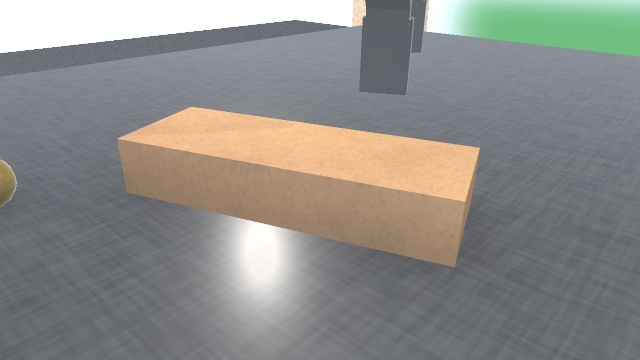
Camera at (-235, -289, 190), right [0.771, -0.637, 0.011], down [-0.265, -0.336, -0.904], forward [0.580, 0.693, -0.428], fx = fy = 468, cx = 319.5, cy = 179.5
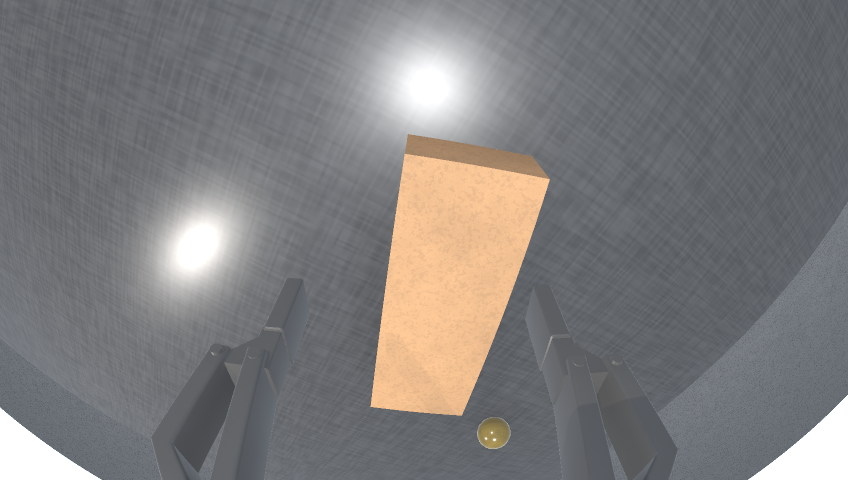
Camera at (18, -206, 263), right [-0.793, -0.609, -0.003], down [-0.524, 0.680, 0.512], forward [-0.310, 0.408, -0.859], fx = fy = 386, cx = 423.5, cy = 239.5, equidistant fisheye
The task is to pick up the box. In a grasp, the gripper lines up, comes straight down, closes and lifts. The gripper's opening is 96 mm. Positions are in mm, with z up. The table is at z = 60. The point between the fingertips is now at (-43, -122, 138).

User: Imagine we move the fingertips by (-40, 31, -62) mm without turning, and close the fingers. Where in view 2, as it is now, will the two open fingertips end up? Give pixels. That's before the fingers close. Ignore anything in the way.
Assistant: (363, 295) and (514, 298)

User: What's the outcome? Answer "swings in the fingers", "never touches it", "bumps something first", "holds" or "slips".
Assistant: holds

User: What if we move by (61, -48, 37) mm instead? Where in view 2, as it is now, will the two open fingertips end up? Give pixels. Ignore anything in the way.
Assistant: (172, 164) and (529, 164)

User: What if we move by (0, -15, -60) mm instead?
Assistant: (347, 210) and (522, 215)

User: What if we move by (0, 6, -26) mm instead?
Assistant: (314, 271) and (508, 276)

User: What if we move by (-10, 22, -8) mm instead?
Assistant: (308, 323) and (506, 329)

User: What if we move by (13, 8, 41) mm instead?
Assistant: (243, 362) and (512, 375)

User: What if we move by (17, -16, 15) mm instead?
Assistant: (276, 274) and (536, 281)

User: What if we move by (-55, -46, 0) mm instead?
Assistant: (473, 292) and (666, 290)

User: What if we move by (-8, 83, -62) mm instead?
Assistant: (285, 317) and (425, 323)
